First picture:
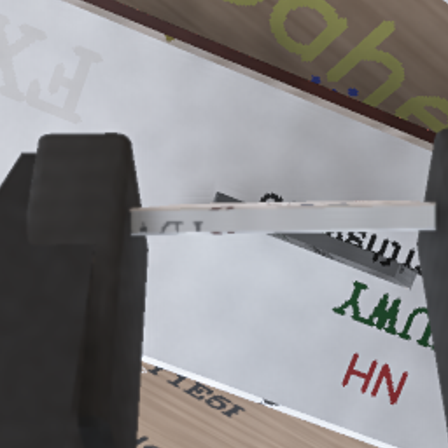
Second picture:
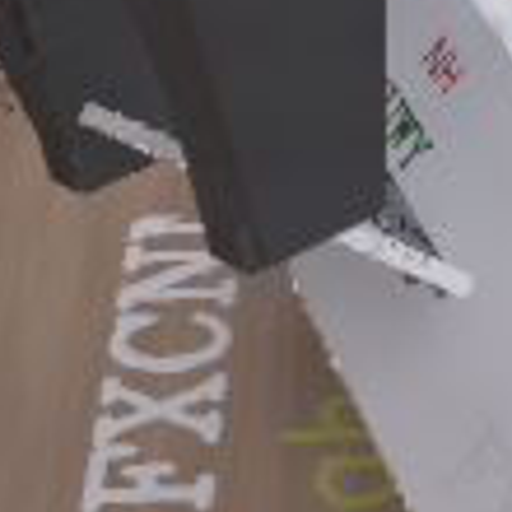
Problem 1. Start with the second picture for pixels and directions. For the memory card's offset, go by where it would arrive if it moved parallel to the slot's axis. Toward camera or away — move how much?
2.7 mm away from the camera.
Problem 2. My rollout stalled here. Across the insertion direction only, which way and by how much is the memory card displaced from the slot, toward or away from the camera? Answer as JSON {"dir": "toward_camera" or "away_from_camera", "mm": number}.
{"dir": "toward_camera", "mm": 2.7}
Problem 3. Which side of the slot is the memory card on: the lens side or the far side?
the lens side
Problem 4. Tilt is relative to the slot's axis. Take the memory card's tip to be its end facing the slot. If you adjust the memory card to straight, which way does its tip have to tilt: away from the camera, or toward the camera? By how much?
Toward the camera, 4 degrees
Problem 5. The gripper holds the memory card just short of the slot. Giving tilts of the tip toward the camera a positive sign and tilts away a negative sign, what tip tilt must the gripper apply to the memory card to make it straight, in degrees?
+4°
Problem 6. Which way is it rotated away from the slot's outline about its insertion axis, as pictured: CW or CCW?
CCW
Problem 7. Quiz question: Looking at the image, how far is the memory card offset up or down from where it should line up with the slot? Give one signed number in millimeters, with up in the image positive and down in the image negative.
-3.3 mm
